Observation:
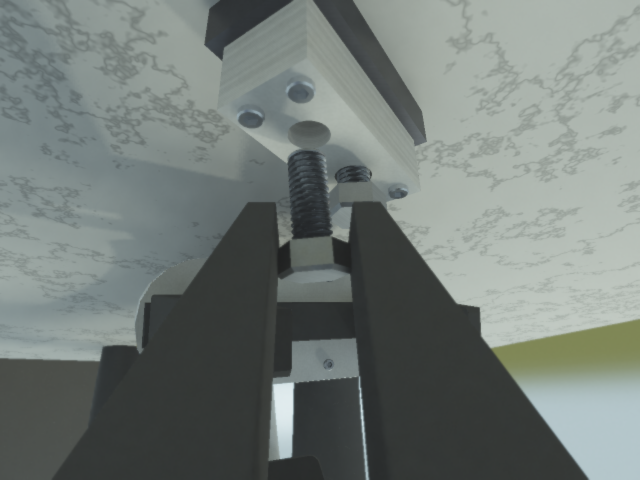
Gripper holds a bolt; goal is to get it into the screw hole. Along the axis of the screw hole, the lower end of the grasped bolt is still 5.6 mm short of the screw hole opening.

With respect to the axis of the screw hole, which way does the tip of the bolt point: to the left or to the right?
Left
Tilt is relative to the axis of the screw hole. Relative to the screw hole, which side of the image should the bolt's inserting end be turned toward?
Right
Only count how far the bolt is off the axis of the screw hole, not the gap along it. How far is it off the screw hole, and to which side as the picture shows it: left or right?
0.7 mm to the left
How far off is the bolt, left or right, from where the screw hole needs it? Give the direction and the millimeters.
0.7 mm left
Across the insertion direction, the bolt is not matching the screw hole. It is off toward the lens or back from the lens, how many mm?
Back from the lens, 1.4 mm.
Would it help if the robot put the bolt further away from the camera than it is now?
No
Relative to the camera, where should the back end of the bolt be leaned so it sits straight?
Toward the camera
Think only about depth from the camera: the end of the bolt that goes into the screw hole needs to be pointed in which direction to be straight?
Away from the camera
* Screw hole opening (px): (309, 135)
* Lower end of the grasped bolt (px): (306, 157)
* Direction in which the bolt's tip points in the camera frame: [-0.08, -0.95, 0.29]
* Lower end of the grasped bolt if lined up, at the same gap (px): (309, 153)
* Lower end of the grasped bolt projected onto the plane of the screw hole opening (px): (306, 139)
